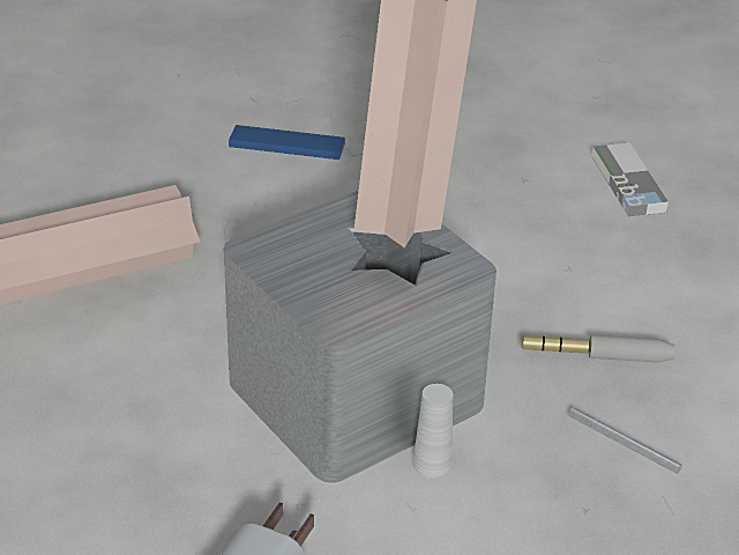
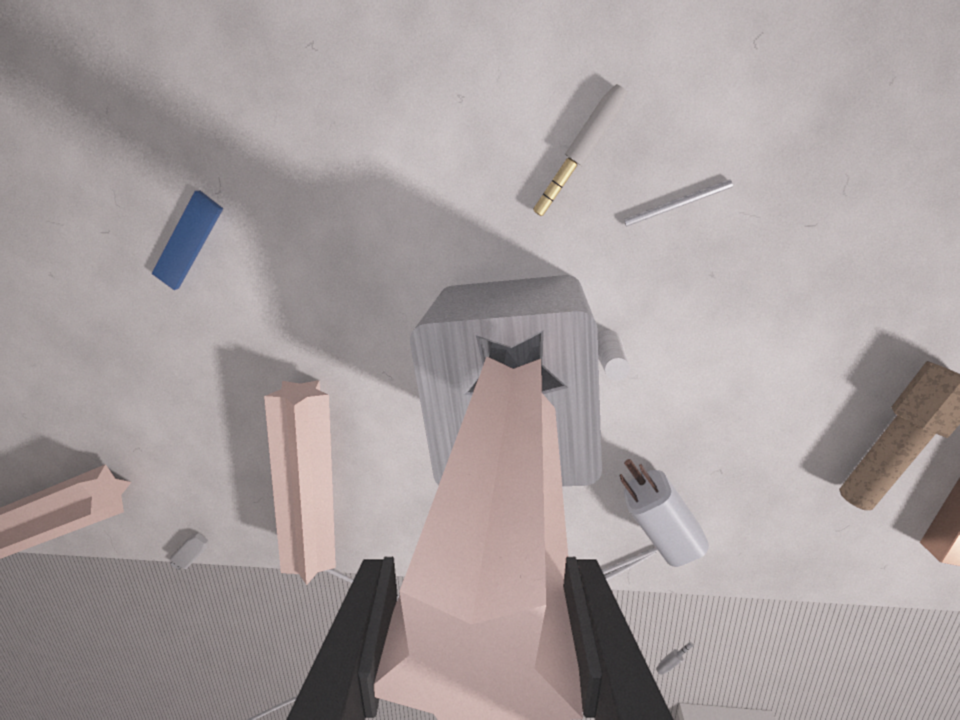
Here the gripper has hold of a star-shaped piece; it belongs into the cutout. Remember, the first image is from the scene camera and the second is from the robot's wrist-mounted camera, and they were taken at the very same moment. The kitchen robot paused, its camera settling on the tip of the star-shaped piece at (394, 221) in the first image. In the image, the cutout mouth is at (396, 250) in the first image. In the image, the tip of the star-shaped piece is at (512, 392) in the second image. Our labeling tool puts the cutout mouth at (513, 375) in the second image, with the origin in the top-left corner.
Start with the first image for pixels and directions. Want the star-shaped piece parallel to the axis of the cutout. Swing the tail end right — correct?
No
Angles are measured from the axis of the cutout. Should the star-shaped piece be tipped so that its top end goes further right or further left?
left
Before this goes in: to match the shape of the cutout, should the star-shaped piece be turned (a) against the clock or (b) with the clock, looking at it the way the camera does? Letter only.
a
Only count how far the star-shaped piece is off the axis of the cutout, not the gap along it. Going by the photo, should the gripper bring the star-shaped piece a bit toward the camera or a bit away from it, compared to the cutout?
A bit away from the camera, 1 mm.
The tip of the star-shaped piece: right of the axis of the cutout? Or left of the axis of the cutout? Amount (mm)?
1 mm left
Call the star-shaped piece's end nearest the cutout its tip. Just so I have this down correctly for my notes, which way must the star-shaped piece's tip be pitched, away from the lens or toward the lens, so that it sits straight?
Away
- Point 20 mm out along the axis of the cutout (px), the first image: (398, 208)
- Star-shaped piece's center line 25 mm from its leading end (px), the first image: (402, 166)
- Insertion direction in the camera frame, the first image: [-0.02, 0.79, 0.61]
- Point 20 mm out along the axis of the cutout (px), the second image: (511, 395)
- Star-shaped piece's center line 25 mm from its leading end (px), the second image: (509, 416)
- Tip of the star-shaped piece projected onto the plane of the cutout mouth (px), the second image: (513, 378)
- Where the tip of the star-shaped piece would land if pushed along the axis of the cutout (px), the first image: (393, 251)
